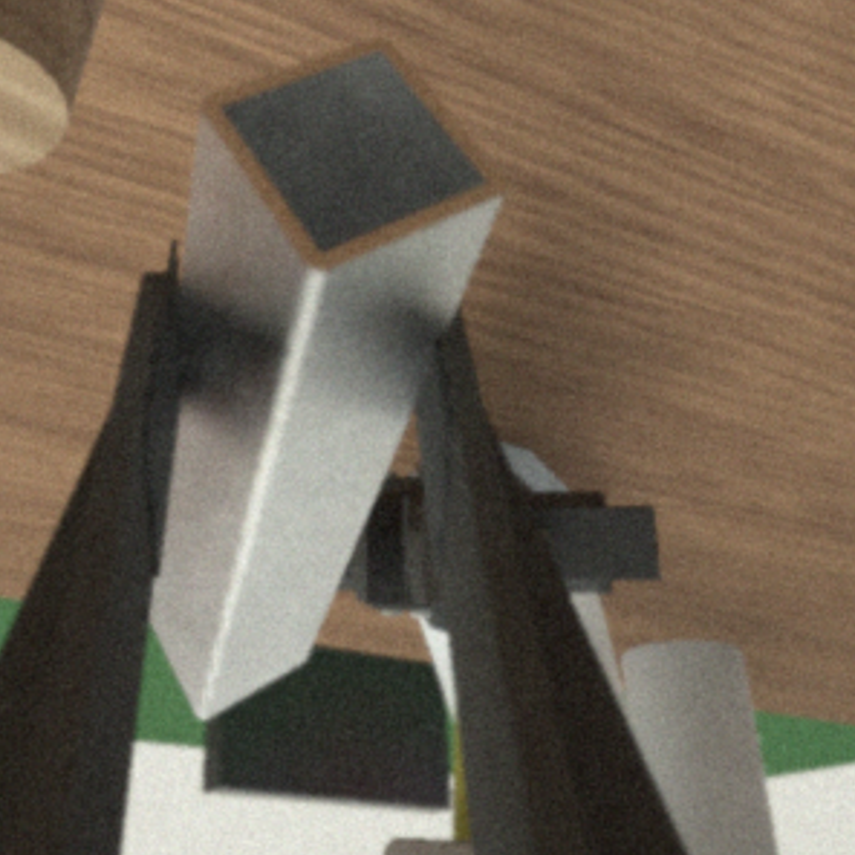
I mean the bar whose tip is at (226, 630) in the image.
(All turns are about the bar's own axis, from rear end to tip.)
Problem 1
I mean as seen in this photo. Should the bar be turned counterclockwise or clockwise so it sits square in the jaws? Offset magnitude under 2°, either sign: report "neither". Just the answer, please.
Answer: Clockwise
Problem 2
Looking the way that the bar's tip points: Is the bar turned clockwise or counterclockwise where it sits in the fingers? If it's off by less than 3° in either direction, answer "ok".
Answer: Counterclockwise
